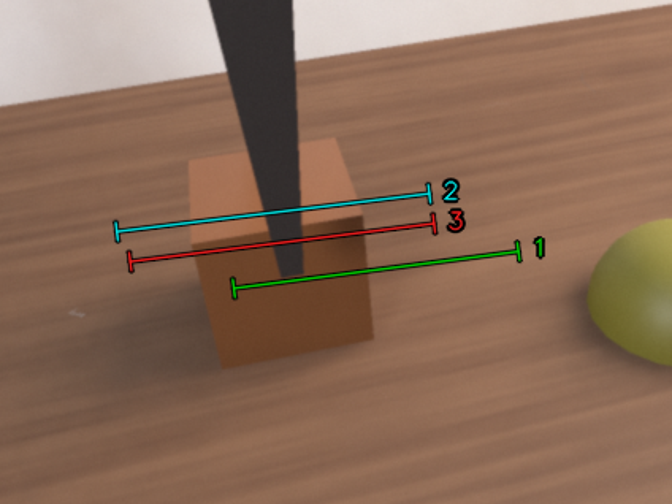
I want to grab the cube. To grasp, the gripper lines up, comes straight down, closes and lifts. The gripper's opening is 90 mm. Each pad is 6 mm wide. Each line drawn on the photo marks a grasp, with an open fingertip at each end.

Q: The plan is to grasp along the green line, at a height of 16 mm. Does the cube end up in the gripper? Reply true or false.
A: false
